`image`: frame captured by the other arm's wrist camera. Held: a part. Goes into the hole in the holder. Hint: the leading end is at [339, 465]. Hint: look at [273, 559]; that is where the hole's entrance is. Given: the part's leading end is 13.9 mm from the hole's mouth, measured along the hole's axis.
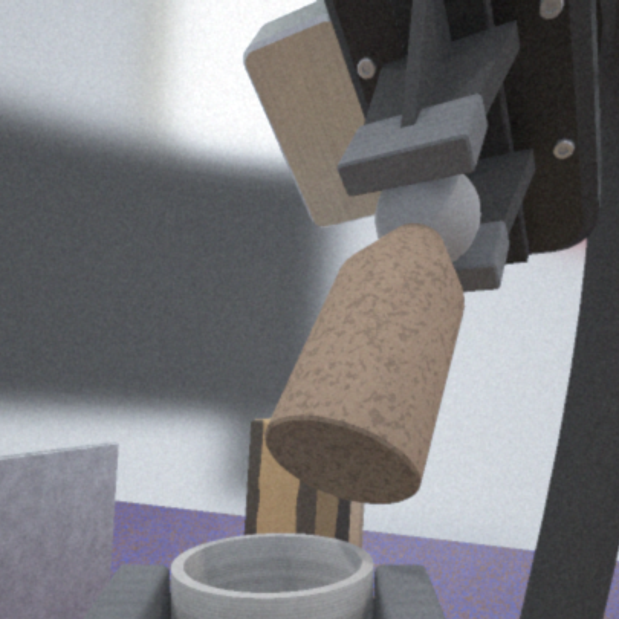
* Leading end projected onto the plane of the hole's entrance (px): [339, 557]
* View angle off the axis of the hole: 72.7°
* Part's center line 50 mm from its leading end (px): [413, 254]
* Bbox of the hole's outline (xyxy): [183, 536, 362, 592]
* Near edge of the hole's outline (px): [267, 593]

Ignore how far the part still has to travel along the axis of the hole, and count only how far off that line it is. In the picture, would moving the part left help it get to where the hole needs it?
Yes

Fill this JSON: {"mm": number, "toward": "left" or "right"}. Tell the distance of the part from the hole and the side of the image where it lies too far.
{"mm": 9.8, "toward": "right"}
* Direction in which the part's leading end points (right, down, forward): [-0.33, 0.78, -0.54]

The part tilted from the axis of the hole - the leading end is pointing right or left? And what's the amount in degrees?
Left, 19.7°

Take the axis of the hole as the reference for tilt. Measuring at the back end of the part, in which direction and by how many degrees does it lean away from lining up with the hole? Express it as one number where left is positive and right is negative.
-19.7°
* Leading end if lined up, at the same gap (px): [273, 466]

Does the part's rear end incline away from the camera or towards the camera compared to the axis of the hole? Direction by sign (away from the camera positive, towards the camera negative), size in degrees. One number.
33.2

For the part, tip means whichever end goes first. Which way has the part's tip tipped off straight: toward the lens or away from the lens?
Toward the lens, by 33.2°.
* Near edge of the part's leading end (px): [361, 433]
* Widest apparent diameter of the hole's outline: 178 px
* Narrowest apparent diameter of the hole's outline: 57 px

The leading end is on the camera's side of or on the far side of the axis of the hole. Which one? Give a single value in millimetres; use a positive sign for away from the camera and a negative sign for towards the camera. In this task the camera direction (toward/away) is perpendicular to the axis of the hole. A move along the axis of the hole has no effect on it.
0.7
